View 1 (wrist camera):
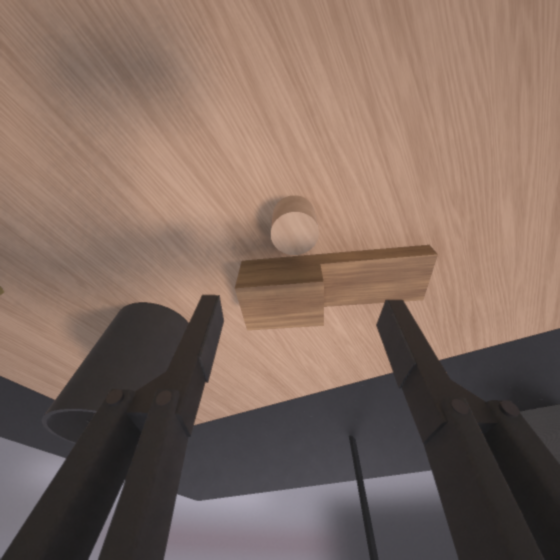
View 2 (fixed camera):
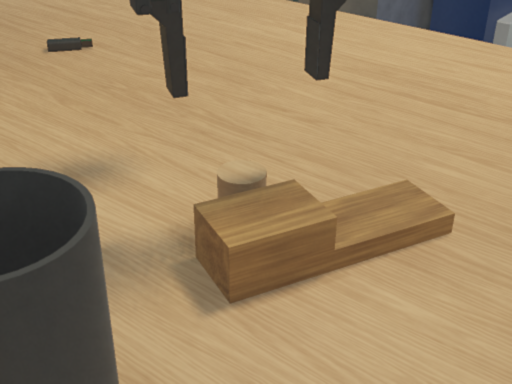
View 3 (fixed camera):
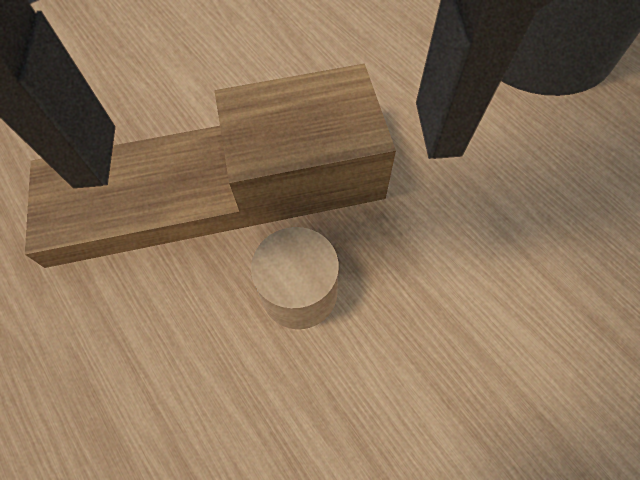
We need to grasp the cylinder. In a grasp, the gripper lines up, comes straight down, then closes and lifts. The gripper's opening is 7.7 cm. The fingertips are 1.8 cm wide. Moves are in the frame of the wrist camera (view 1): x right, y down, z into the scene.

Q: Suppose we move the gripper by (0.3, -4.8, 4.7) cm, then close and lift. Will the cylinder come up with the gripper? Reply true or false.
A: true

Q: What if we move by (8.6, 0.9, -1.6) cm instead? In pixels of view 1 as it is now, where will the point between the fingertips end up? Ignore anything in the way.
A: (508, 336)

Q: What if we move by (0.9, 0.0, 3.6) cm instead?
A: (310, 303)

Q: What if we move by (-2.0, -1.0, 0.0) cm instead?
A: (259, 290)

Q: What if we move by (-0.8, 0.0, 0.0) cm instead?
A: (285, 310)

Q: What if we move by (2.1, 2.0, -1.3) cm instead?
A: (351, 359)

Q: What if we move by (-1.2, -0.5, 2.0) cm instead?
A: (277, 297)

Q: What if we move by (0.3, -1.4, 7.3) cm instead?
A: (296, 280)

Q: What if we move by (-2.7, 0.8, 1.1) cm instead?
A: (248, 323)
